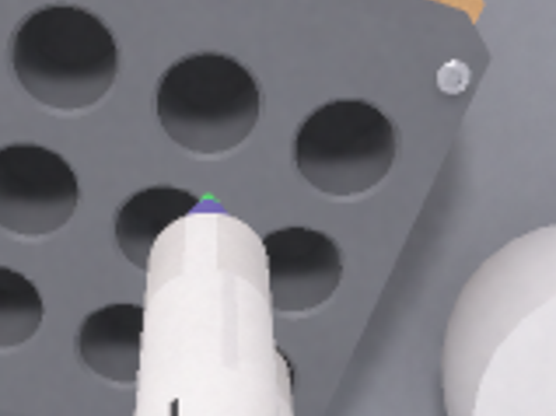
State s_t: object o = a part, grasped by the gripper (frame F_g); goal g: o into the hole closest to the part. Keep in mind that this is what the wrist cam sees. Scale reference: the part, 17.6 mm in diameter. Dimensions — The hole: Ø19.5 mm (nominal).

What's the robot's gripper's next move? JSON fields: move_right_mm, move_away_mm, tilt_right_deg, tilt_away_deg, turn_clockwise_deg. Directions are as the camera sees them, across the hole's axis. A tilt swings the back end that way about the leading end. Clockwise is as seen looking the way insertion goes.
{"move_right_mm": 0.0, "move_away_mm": 0.0, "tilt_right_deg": 0, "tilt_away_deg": 0, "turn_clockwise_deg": 0}
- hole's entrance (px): (208, 107)
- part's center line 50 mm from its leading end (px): (207, 363)
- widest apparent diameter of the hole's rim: 103 px
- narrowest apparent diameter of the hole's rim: 98 px
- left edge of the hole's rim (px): (156, 107)
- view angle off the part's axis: 25°
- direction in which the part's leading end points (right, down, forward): [0.00, -0.56, 0.83]
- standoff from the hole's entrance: 4.0 cm
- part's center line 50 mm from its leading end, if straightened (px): (209, 364)
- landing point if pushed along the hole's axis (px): (208, 107)
